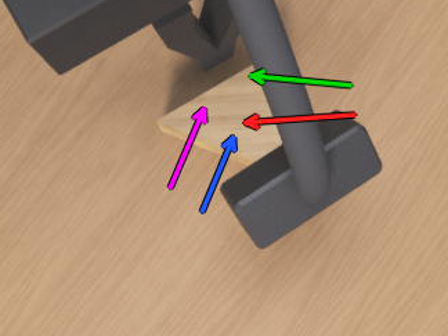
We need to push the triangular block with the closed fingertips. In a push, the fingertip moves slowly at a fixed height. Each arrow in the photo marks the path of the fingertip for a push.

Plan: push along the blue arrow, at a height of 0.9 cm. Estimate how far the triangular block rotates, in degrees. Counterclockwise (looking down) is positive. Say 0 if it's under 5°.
0
